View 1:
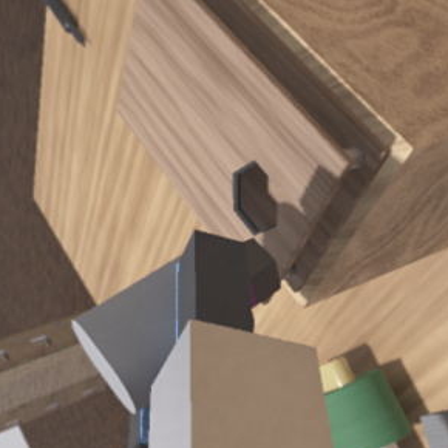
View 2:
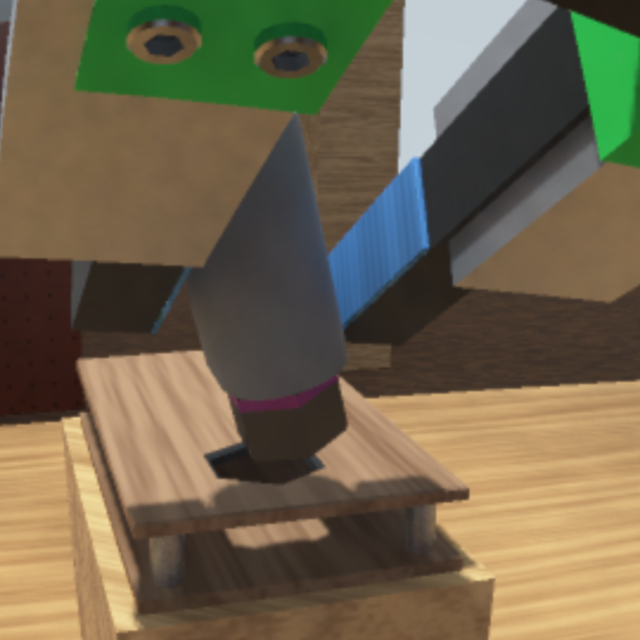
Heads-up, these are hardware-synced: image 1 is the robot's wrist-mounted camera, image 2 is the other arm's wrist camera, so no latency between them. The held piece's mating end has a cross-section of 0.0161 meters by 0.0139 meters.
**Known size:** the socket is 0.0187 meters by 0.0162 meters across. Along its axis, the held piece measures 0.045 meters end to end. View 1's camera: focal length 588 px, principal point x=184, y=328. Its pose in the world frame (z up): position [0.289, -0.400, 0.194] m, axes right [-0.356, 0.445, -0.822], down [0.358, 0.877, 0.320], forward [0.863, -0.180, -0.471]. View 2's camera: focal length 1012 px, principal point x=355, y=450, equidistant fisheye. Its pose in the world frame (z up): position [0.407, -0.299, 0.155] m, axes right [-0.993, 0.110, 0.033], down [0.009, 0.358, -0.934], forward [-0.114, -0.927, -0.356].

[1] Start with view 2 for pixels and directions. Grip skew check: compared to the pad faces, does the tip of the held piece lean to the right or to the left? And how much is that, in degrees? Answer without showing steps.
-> right, 21 degrees
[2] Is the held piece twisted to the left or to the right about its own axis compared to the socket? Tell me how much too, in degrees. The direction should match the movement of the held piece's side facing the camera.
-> 0 degrees
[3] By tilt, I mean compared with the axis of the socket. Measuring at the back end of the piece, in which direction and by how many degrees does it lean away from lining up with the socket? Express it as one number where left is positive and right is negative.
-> +13°
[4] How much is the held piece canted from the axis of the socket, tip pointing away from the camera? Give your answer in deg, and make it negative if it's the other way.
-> 10
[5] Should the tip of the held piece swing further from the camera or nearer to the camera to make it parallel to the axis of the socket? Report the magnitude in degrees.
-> nearer, 10 degrees
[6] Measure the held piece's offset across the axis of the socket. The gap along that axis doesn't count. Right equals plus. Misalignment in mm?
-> 4.4 mm
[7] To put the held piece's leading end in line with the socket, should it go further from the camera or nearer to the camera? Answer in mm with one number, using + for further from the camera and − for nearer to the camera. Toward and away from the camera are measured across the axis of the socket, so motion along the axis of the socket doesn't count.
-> 18.2
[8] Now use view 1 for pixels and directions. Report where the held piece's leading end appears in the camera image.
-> x=260, y=264
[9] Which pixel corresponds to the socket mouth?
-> x=254, y=199
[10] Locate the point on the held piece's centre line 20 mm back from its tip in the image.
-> x=194, y=307
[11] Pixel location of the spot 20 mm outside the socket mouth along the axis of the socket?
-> x=191, y=216
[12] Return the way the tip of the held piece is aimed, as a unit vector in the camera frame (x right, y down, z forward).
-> [0.80, -0.53, 0.28]
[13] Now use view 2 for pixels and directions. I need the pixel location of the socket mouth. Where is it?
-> x=263, y=460
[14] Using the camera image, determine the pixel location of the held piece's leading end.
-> x=293, y=433
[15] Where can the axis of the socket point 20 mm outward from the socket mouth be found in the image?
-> x=264, y=339
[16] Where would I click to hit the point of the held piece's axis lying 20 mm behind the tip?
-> x=261, y=304
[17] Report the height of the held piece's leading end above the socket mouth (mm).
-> 11.3 mm
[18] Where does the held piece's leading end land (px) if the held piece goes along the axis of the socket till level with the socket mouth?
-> x=292, y=507
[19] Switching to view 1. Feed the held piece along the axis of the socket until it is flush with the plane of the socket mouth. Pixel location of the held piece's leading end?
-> x=295, y=252
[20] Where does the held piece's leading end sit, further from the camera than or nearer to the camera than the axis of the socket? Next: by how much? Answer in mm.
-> nearer, 9.6 mm
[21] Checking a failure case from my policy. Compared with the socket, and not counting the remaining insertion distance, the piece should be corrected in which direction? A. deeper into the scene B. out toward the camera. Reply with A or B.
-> A
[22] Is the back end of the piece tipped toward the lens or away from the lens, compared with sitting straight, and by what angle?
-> Away from the lens, 10°
